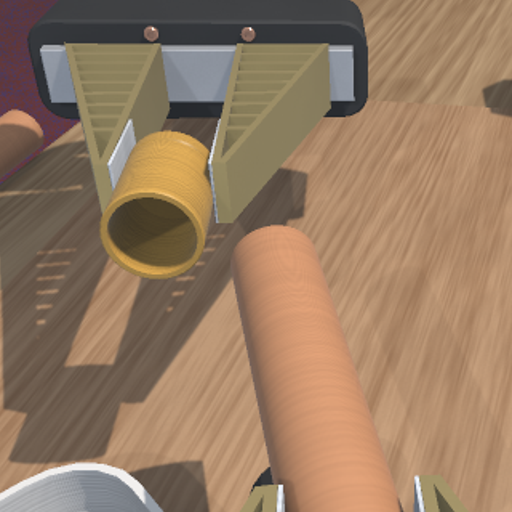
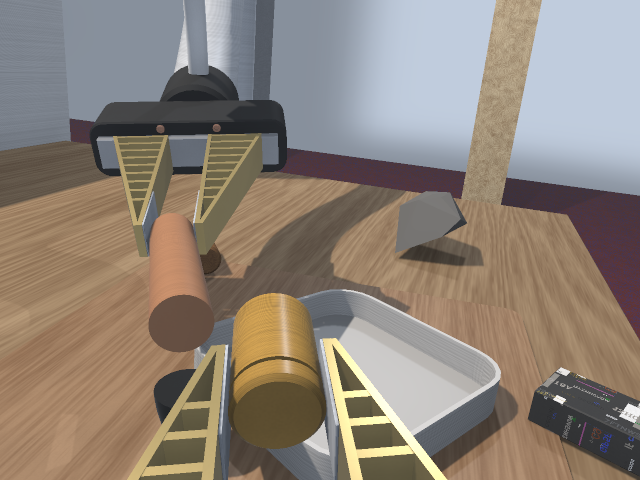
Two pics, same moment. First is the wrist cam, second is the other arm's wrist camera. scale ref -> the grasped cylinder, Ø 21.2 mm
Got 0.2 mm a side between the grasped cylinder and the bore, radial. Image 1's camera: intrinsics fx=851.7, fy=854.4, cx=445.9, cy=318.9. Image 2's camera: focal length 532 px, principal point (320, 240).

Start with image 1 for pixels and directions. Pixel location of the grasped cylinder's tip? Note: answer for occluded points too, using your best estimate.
(274, 262)
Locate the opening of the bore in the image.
(152, 236)
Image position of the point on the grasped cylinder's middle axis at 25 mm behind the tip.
(291, 325)
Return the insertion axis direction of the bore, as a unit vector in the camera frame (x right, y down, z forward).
[-0.13, -0.56, 0.82]
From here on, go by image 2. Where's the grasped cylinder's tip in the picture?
(181, 324)
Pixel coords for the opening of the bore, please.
(273, 326)
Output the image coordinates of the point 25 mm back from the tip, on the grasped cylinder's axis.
(178, 292)
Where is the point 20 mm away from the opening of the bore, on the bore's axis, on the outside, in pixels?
(271, 294)
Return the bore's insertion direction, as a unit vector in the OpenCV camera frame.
[0.11, 0.42, -0.90]
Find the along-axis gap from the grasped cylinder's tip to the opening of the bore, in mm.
9
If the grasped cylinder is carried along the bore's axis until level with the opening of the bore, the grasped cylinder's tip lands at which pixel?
(178, 340)
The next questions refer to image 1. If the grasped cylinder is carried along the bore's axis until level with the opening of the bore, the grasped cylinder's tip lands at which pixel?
(275, 244)
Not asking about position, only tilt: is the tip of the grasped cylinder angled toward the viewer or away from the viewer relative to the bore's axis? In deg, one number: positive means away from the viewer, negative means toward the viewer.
-3
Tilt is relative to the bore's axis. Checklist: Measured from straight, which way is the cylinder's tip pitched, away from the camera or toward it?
The tip is pitched 3° toward the camera.
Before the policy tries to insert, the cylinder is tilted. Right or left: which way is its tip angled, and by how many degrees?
Left, 11 degrees
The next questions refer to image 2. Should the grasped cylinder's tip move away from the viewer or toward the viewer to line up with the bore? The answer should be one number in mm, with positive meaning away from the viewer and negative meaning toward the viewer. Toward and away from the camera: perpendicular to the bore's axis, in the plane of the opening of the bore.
-7
